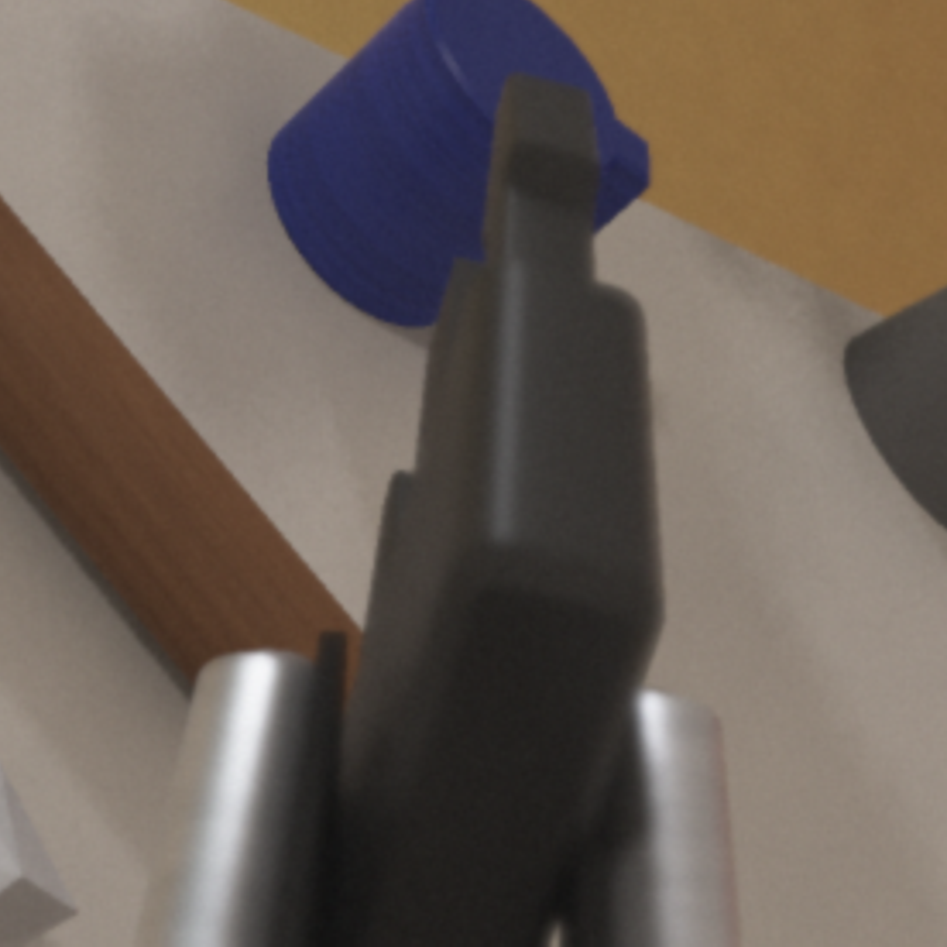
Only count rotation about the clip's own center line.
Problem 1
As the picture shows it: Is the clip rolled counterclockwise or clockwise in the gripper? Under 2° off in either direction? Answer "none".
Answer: Clockwise
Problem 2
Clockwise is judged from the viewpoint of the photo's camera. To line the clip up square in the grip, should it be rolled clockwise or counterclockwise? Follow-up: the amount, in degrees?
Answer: 11° counterclockwise
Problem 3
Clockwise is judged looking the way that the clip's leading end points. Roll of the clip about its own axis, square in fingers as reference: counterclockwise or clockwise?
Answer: Clockwise
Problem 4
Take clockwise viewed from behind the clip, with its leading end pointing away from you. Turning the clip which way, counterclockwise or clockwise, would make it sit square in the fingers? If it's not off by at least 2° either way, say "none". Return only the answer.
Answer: Counterclockwise
